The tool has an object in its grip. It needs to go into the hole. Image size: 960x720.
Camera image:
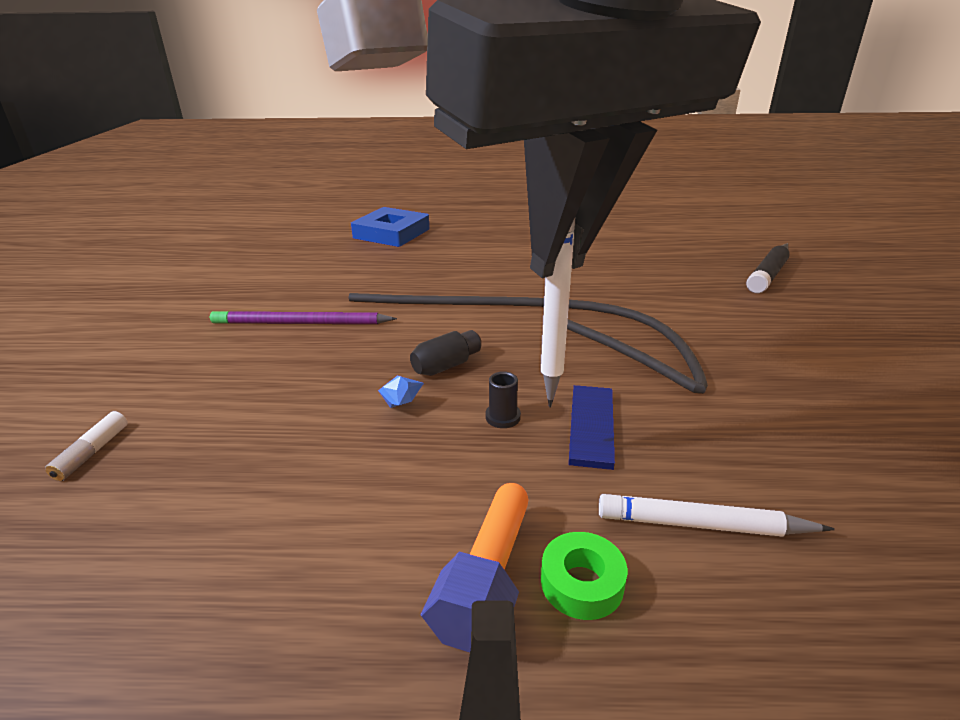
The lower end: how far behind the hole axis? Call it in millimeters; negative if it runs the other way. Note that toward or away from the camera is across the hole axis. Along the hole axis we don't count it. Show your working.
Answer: Lower end at (549, 406), hole at (503, 379)
Gap along the axis ≈ 4.6 mm
Pushed straight in, it lands at (549, 414)
Its miss has a component of 33.5 px toward the viewer
Scale that way ≈ 1.14 px/mm
Offset = 33.5 / 1.14 = 29.4 mm
=> -29.4
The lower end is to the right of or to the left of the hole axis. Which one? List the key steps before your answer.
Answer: Lower end at (549, 406), hole at (503, 379)
Gap along the axis ≈ 4.6 mm
Pushed straight in, it lands at (549, 414)
Its miss has a component of 47.1 px to the right
Scale that way ≈ 1.96 px/mm
Offset = 47.1 / 1.96 = 24.0 mm
=> Right
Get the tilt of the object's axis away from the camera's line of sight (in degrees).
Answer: 54
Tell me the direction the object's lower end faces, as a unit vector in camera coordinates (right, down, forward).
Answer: [0.01, 0.85, 0.53]
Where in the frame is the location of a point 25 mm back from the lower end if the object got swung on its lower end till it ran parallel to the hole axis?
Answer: (552, 363)
